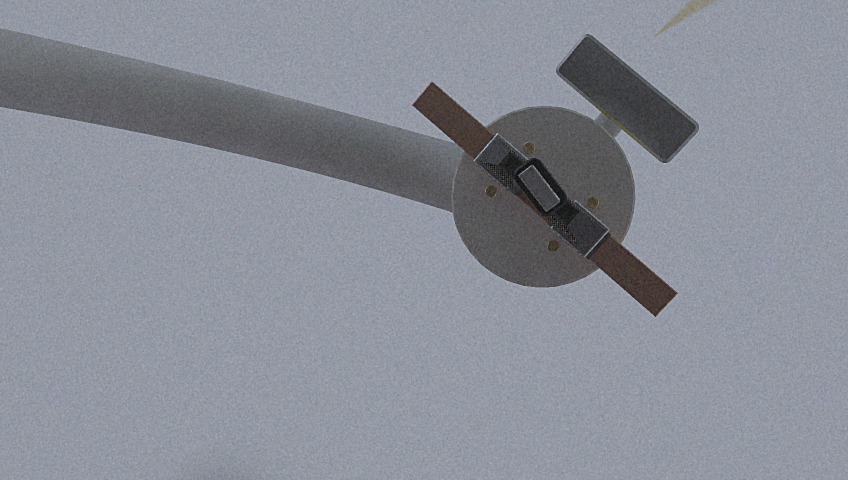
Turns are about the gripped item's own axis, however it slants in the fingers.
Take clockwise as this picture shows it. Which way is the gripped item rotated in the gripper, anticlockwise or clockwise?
Clockwise
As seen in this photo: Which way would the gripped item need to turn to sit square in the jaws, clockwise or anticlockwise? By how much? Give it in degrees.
Anticlockwise, 11 deg
